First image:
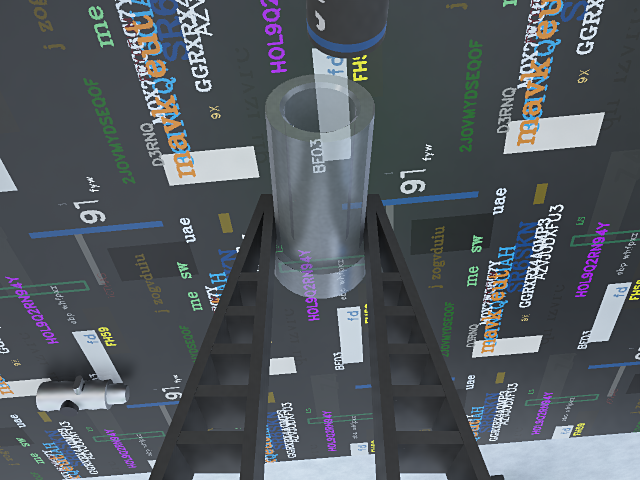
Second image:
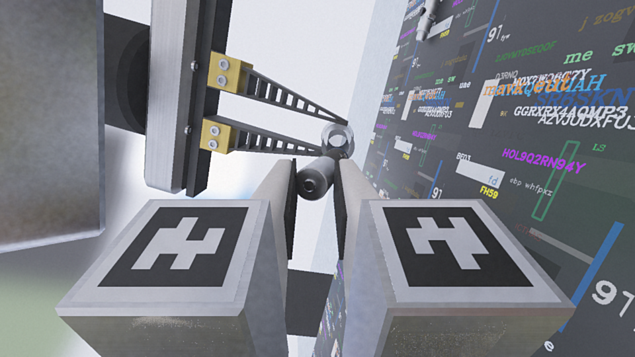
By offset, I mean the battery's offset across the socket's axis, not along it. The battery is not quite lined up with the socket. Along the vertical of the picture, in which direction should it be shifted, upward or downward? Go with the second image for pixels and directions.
Upward

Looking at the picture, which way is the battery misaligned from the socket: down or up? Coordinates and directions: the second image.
Down

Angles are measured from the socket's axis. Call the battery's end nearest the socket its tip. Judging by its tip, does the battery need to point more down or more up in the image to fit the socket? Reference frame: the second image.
up

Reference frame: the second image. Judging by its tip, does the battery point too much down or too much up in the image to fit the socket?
down

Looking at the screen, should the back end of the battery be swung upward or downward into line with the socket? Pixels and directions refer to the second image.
downward

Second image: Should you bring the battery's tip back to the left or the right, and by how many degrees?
The left, 11°

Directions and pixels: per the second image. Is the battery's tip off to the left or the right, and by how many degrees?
The right, 11°
